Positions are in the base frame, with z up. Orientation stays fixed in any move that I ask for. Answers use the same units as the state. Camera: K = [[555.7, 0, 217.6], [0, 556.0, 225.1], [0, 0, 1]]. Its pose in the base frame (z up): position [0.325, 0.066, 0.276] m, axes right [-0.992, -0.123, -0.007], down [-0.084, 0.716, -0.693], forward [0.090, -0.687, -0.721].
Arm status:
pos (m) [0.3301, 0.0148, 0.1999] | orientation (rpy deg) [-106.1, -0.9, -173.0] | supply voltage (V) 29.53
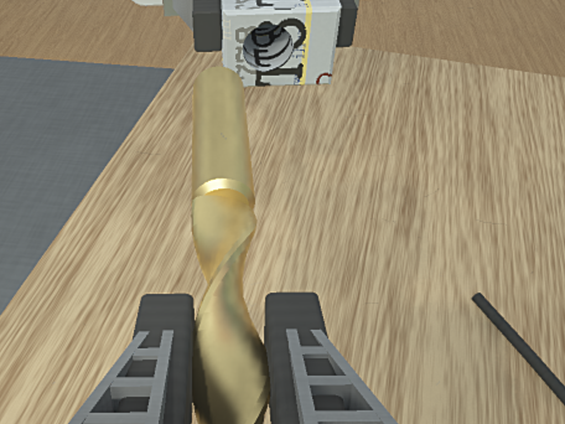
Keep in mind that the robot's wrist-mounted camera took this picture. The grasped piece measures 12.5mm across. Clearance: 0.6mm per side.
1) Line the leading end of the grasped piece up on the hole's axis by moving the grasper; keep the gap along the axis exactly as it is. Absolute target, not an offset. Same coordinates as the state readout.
[0.3164, 0.0128, 0.2005]
